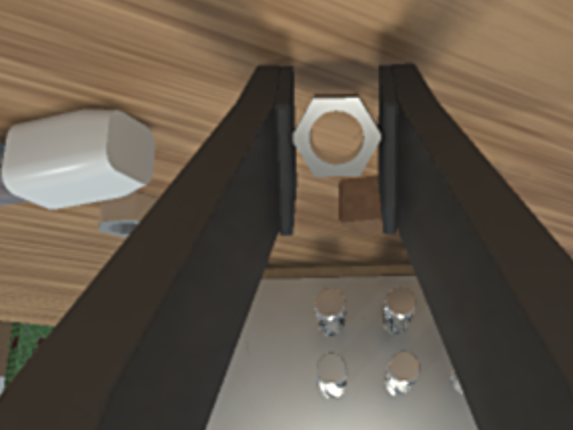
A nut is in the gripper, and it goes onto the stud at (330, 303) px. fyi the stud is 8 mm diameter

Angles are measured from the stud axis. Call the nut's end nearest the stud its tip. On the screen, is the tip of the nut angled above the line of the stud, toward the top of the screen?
Yes

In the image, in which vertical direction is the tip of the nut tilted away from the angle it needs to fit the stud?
Up

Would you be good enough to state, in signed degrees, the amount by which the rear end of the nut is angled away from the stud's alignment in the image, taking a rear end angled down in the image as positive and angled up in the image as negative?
+31.9°

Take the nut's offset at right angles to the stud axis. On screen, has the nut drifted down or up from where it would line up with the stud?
Up

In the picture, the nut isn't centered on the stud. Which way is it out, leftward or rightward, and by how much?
Rightward, 2 mm
